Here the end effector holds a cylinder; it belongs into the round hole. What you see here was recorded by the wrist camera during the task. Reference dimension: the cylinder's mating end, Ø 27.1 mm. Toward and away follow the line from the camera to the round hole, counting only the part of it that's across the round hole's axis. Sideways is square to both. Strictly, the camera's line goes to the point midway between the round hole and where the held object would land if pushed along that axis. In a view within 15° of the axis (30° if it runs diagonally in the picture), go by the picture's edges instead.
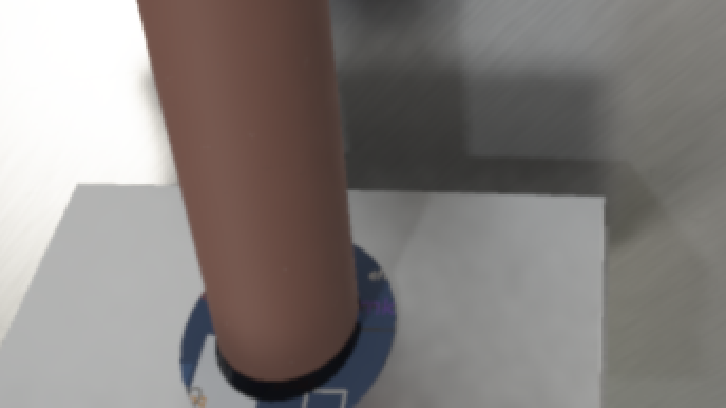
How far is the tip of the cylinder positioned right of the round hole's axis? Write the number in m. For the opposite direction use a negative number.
0.0004
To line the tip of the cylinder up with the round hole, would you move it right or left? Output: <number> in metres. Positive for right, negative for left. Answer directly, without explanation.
-0.0004
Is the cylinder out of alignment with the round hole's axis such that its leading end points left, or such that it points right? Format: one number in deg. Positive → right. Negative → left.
-5
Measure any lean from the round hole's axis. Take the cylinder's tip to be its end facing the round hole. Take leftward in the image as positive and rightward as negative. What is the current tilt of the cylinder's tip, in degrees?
5°
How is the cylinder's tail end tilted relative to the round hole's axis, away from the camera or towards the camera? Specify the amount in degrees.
away, 3°
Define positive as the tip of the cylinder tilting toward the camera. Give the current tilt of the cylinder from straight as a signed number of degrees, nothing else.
3
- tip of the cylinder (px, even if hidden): [289, 319]
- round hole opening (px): [289, 328]
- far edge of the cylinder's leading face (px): [273, 273]
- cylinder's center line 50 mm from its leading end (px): [261, 155]
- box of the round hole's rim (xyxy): [215, 262, 362, 401]
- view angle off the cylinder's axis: 33°
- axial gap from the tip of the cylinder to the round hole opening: 0.0036 m
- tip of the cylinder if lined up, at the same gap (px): [286, 319]
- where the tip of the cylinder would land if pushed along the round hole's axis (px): [292, 328]
